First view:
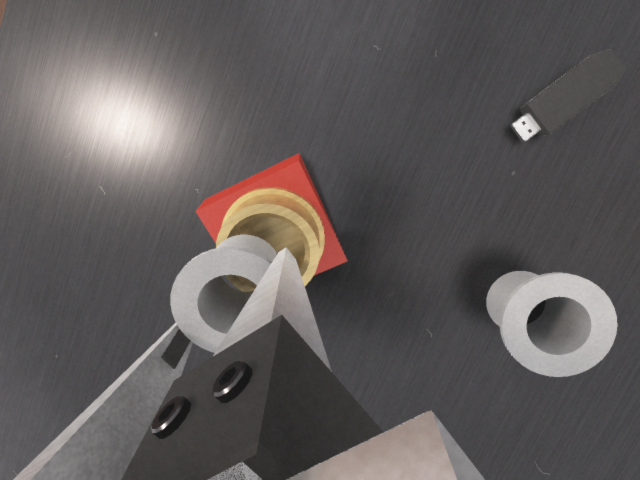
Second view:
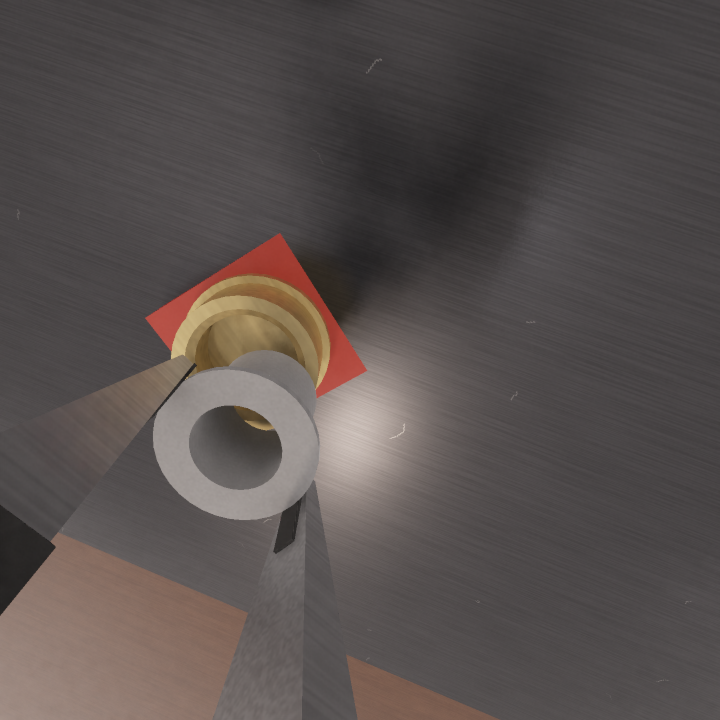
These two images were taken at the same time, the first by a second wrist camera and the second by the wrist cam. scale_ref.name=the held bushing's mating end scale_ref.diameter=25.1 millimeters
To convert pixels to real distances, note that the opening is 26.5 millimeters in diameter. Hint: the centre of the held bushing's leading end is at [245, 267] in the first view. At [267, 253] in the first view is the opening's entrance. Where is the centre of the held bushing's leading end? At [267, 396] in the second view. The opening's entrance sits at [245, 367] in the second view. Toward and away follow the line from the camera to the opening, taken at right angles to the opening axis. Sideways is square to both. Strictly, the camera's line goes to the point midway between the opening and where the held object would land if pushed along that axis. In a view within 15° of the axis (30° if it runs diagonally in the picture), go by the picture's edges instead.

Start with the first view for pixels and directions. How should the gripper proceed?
Swing the held bushing's tail end 2.0° left and 4.1° away from the camera, pivoting on its leading end. Shift the held bushing 5.3 mm right and 7.6 mm toward the camera. Then slide it straight in.
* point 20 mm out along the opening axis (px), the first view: [258, 280]
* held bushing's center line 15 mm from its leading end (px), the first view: [239, 286]
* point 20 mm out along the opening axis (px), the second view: [224, 402]
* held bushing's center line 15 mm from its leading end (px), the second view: [252, 422]
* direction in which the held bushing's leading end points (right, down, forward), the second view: [0.06, -0.31, 0.95]
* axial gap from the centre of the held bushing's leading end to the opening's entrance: 1.6 mm
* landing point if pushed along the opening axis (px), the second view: [269, 394]
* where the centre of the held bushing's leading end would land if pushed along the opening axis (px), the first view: [246, 265]
